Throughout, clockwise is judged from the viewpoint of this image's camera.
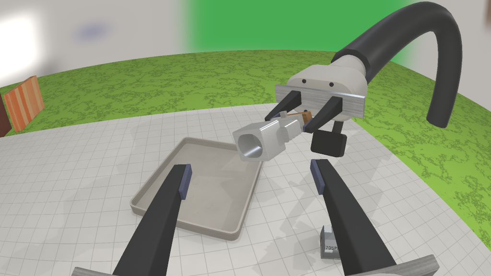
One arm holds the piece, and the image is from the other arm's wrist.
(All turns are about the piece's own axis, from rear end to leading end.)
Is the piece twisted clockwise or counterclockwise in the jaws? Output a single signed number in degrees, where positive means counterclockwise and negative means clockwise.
18
